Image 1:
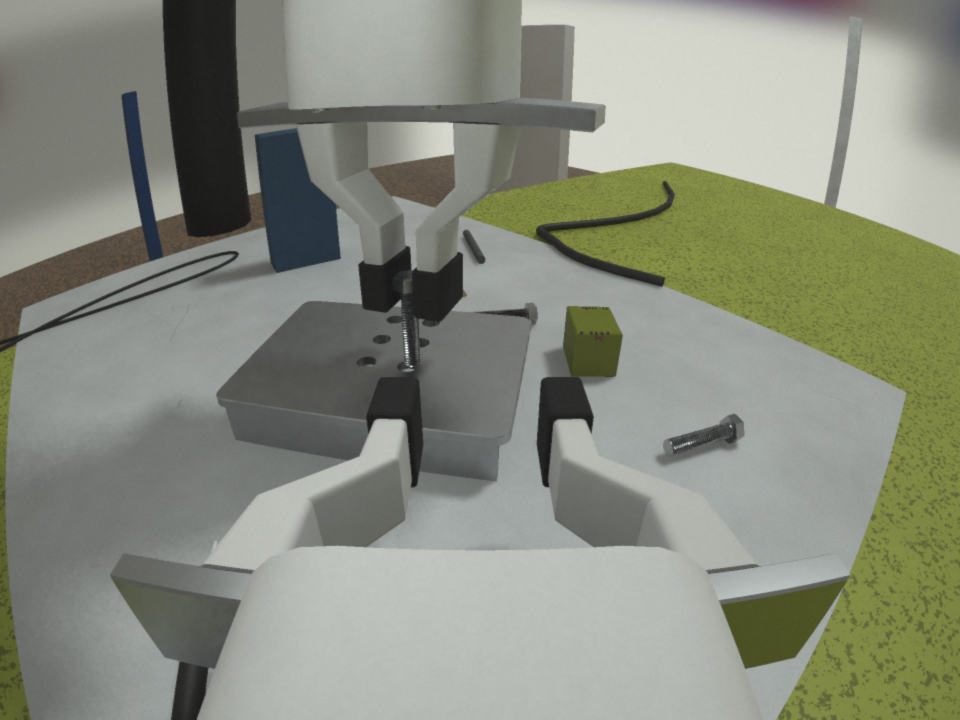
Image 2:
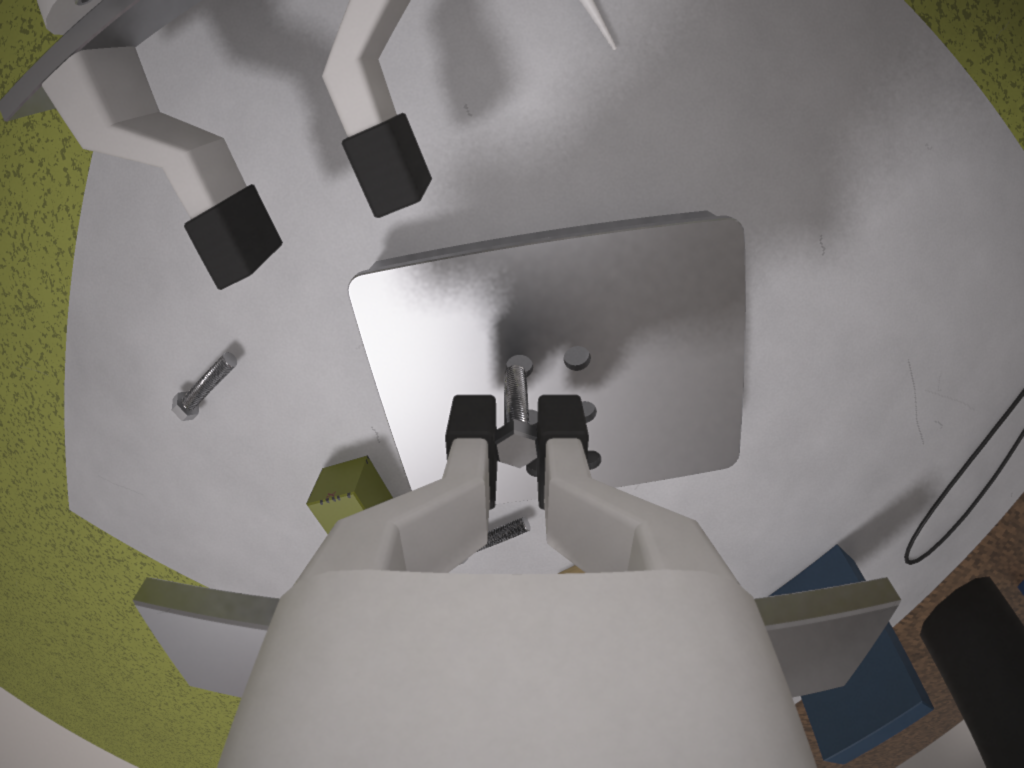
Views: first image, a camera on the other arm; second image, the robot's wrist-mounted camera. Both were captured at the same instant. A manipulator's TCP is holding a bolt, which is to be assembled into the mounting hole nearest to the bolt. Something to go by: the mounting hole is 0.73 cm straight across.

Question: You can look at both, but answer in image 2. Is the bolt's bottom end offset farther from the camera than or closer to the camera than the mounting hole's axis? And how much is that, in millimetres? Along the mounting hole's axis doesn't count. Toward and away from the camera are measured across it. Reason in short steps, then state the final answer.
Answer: Image 2: tip at (515, 373), mounting hole at (519, 367)
Image 1: tip at (412, 363), mounting hole at (407, 366)
Let g be the gap along the axis, d the offset away from image 2's camera, and s the offset to the right in image 2
s ≈ -1.1 mm
In image 2 it looks 1.8 mm out along the axis: 0.45 g + 0.89 d + 0.01 s = 1.8
In image 1 it looks 0.8 mm out along the axis: 0.85 g + 0.47 d + 0.24 s = 0.8
Solving: g = 0.2 mm, d = 1.9 mm
Answer: farther, 1.9 mm
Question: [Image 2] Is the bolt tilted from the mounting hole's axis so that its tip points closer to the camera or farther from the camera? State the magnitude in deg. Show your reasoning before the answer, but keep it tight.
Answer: Tip at (515, 373)
30 mm back along its center line: (516, 442)
If it were straight, that would be at (515, 437)
The difference has a component of 5.4 px farther from the camera
At about 3.75 px/mm, that's 5.4 / 3.75 = 1.4 mm
Its rear end leans asin(1.4 / 30) = 3° that way, so its tip points closer to the camera
Answer: closer, 3°
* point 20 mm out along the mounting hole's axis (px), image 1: (403, 315)
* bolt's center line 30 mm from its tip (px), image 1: (408, 283)
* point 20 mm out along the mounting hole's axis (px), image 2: (520, 405)
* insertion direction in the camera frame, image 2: [0.00, -0.46, 0.89]
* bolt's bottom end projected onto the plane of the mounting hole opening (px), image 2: (515, 373)
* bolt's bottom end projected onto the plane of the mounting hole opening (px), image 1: (412, 364)
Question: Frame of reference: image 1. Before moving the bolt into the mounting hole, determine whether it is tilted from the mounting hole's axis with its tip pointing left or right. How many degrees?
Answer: left, 1°
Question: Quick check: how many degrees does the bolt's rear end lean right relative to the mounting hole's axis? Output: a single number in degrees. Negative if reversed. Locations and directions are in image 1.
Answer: +1
